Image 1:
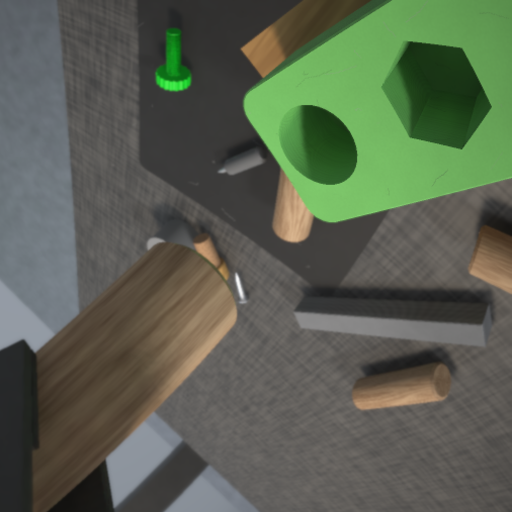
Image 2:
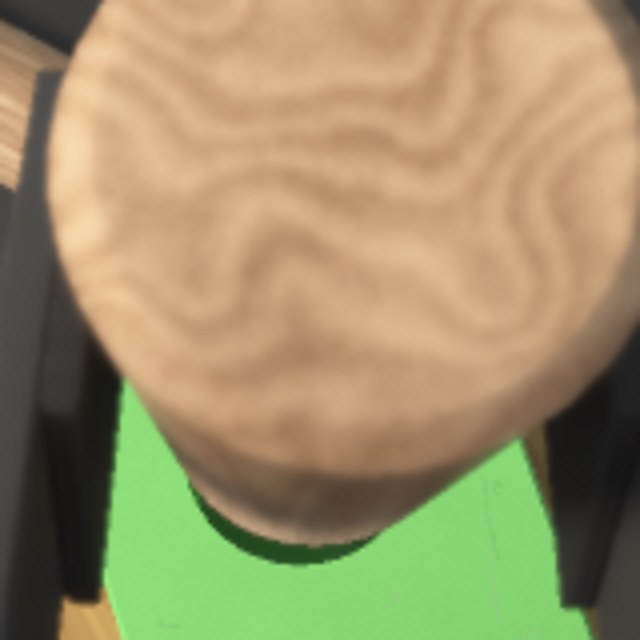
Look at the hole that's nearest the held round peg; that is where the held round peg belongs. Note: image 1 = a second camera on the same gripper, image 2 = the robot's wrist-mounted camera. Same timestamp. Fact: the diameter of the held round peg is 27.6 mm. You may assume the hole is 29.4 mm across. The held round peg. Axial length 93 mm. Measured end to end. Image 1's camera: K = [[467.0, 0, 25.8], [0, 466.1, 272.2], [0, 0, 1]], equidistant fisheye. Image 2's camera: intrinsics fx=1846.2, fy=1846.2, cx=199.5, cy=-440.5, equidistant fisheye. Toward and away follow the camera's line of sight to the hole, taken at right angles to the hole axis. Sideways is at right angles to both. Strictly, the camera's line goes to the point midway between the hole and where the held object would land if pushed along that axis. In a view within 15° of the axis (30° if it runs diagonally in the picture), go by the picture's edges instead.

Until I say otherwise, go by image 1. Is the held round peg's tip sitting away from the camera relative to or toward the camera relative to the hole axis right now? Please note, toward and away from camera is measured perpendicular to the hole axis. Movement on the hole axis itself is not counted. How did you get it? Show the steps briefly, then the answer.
Tip at [196, 282], hole at [317, 146]
Gap along the axis ≈ 69.7 mm
Pushed straight in, it lands at [318, 144]
Its miss has a component of 1.9 px toward the camera
Scale that way ≈ 2.27 px/mm
Offset = 1.9 / 2.27 = 0.8 mm
=> toward
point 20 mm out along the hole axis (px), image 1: [290, 177]
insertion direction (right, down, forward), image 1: [0.75, -0.62, 0.24]
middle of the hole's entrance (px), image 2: [301, 452]
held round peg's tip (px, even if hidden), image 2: [317, 397]
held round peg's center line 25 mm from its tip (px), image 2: [325, 361]
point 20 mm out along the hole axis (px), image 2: [303, 438]
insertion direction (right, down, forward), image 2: [0.04, 0.54, 0.84]
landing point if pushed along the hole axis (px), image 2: [304, 458]
